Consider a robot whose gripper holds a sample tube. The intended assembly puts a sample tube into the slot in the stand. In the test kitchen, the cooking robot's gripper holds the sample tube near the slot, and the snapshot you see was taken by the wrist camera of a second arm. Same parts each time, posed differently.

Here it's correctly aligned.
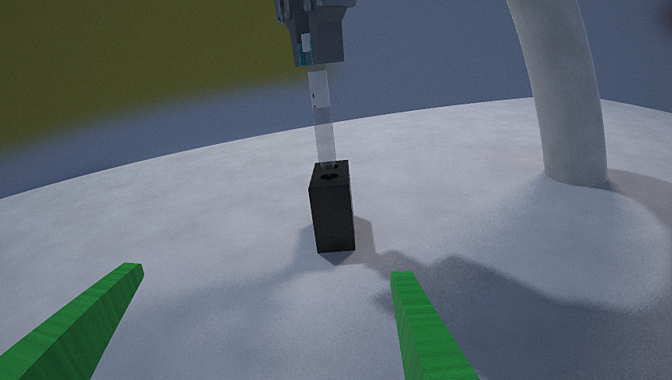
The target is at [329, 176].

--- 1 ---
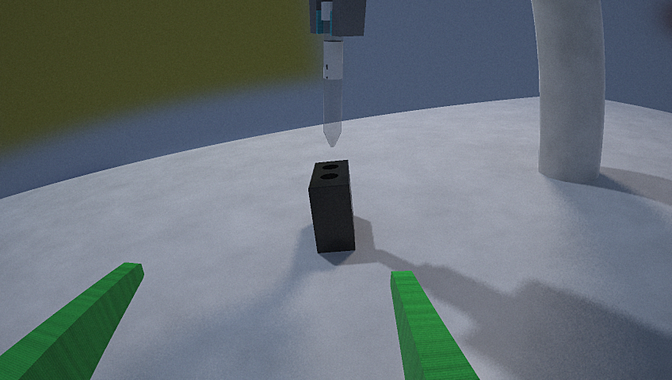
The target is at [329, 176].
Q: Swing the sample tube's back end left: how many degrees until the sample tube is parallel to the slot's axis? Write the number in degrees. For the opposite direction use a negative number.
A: 6
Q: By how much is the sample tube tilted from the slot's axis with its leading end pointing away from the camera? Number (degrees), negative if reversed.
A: 9
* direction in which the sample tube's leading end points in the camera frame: [-0.01, 0.87, 0.49]

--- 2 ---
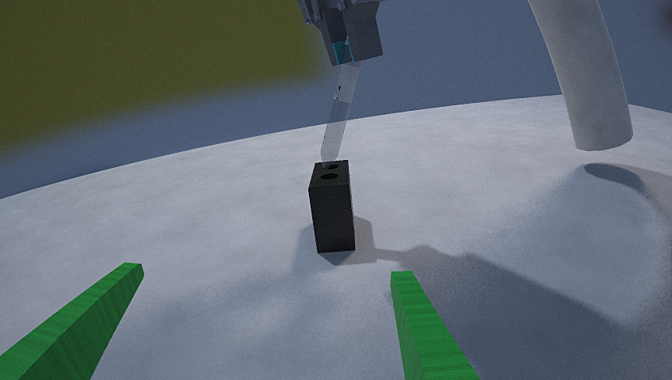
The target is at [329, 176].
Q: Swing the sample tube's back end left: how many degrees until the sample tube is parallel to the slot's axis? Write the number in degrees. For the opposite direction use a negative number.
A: 20
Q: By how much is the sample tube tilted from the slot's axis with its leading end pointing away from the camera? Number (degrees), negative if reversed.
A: -3
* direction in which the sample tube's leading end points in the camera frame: [-0.24, 0.93, 0.28]

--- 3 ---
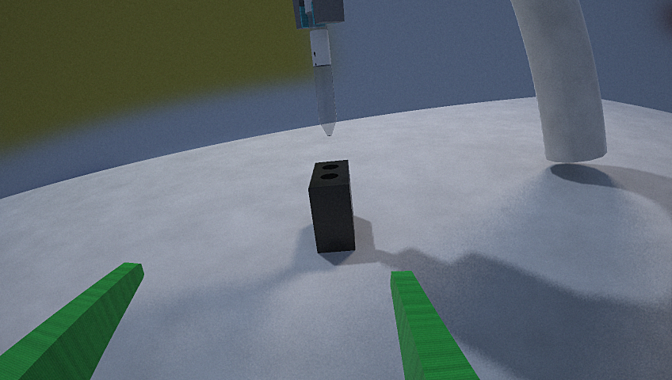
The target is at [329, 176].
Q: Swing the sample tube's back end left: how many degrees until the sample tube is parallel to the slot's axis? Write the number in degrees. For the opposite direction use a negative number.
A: 1
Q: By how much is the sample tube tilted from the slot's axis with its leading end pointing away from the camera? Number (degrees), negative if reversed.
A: -5
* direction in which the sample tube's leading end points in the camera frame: [0.10, 0.96, 0.27]

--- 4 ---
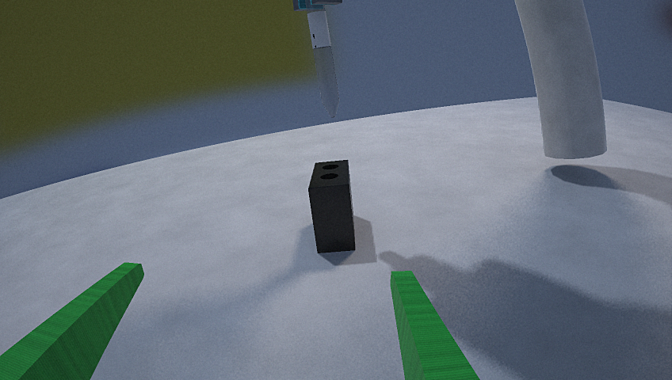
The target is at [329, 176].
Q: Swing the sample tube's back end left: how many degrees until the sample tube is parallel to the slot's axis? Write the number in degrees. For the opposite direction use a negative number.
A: -3
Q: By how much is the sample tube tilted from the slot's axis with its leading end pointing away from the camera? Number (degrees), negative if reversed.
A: 0
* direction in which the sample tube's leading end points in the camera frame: [0.15, 0.93, 0.34]

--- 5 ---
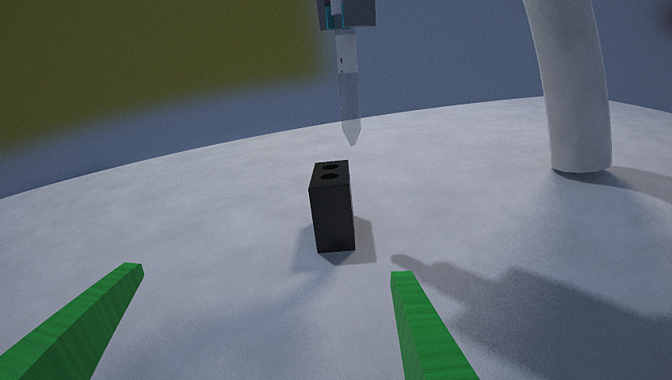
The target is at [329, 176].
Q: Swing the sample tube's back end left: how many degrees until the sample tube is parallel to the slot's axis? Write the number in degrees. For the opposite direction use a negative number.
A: 2
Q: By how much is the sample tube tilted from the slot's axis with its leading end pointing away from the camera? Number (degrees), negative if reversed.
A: 2
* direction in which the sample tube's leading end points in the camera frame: [0.07, 0.92, 0.38]
